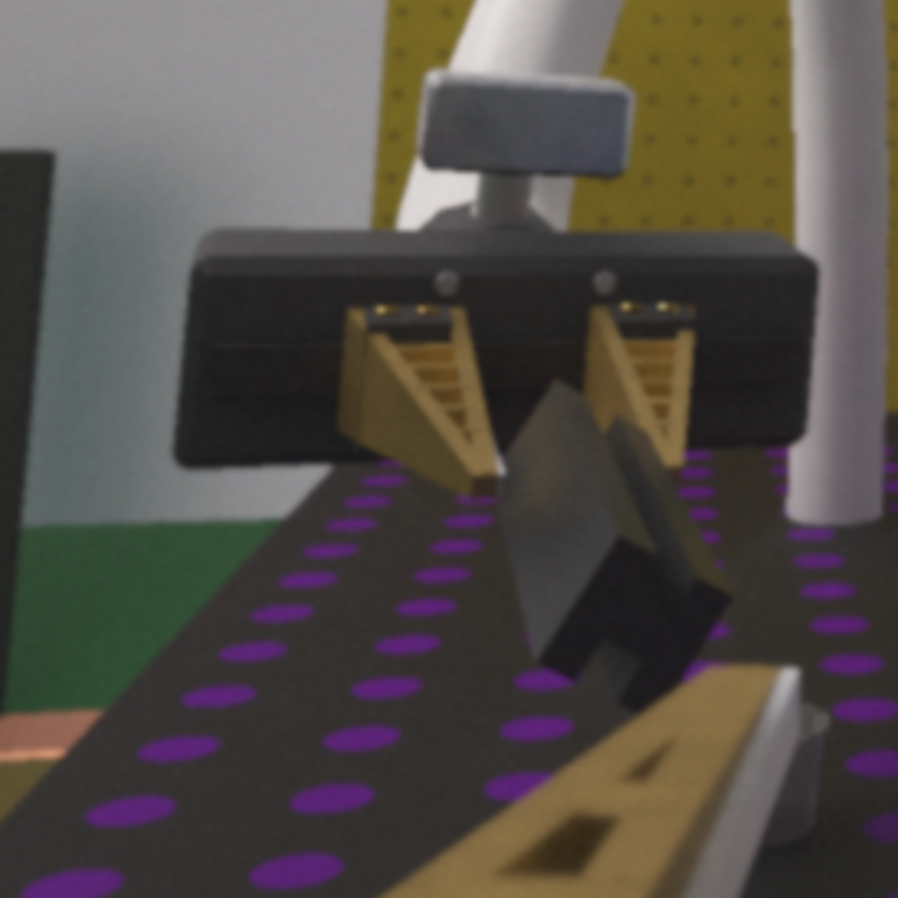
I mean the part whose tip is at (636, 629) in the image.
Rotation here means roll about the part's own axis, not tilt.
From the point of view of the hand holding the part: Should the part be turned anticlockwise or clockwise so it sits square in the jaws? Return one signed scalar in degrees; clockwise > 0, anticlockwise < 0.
+30

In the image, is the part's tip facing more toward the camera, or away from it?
toward

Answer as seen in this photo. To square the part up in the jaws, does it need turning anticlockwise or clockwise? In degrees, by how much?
anticlockwise, 30°
